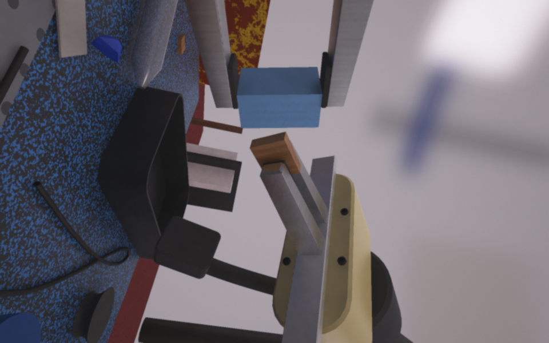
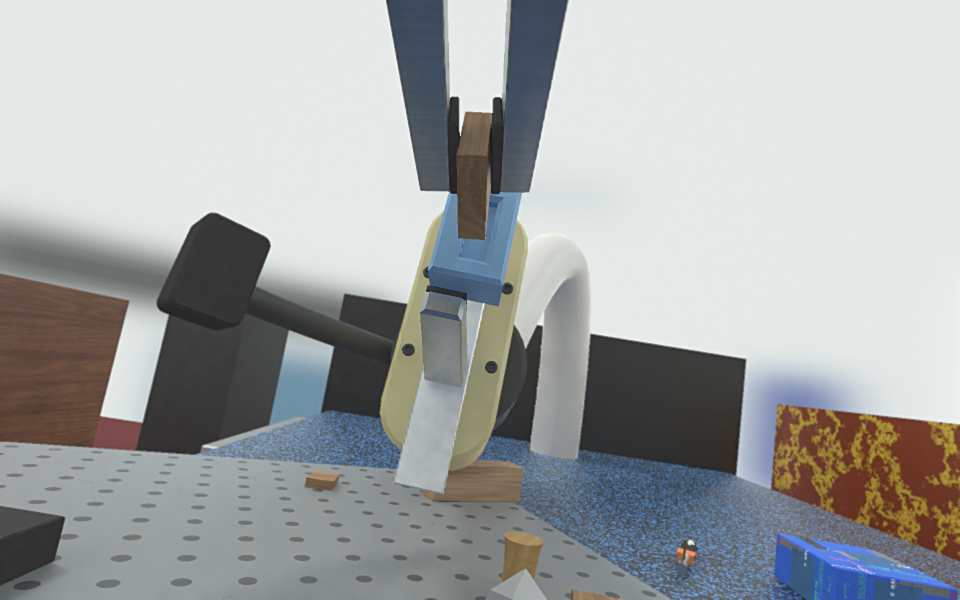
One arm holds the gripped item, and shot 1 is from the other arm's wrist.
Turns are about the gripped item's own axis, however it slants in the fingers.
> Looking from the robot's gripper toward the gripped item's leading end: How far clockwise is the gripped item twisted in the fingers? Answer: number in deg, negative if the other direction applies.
4
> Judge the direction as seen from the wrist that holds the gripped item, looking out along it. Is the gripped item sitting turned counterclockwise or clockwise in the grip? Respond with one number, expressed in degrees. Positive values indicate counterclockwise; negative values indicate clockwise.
-4
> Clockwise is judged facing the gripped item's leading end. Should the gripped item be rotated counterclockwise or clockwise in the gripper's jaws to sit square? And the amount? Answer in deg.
4° clockwise
